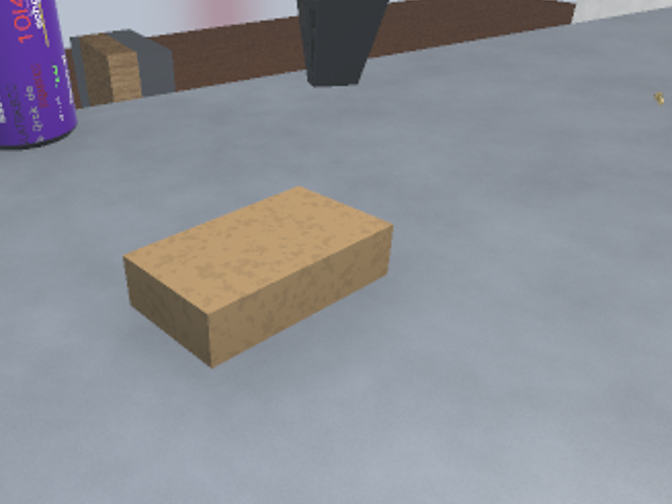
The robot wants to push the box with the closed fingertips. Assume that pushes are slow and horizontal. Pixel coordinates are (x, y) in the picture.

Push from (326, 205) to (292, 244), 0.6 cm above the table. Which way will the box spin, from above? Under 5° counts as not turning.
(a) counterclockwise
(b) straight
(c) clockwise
b
